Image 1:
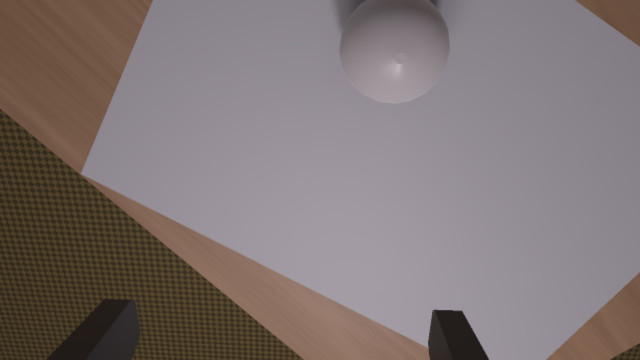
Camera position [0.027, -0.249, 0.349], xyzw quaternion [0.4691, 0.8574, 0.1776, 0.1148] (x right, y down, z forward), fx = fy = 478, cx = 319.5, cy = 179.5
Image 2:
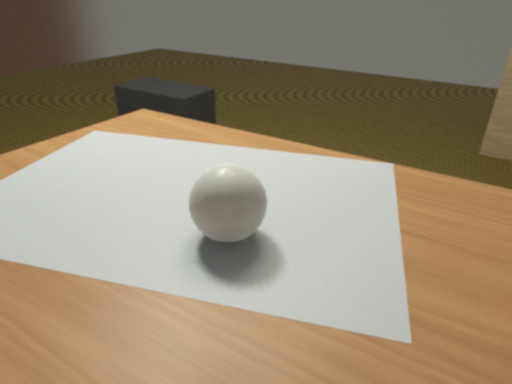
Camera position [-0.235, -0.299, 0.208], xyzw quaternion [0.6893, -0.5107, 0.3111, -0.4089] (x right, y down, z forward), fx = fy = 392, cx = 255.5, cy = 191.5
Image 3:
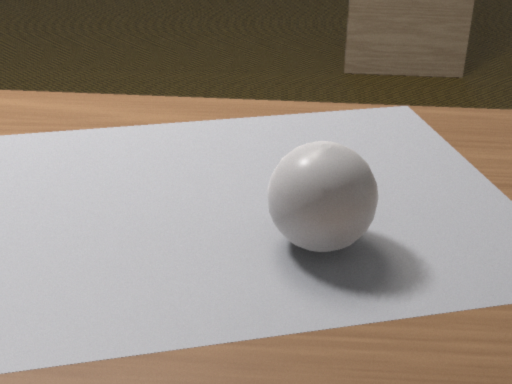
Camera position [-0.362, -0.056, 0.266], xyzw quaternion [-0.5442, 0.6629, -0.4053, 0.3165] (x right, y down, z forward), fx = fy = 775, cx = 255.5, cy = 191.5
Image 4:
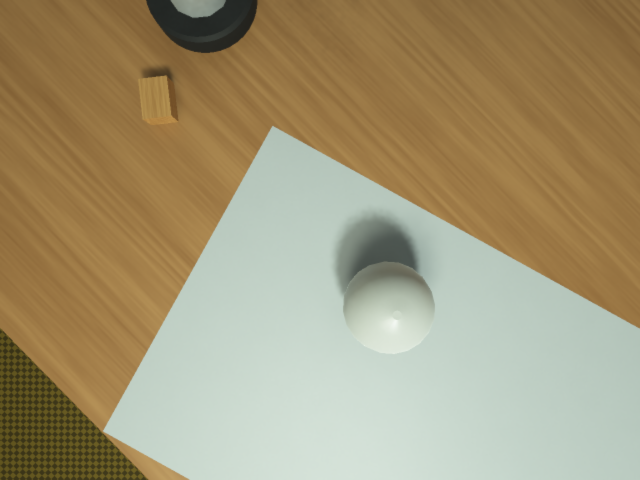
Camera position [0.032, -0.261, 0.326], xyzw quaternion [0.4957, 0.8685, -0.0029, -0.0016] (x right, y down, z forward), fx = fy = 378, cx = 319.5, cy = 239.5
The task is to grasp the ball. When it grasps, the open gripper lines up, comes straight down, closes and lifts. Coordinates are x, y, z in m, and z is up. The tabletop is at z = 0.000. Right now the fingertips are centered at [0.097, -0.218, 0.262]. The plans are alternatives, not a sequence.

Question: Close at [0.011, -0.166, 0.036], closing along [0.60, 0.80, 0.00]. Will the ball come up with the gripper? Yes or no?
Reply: No

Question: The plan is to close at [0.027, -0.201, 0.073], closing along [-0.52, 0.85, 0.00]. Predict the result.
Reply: The fingers miss it, and close on air.

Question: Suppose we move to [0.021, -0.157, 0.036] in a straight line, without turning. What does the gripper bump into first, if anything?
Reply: The ball
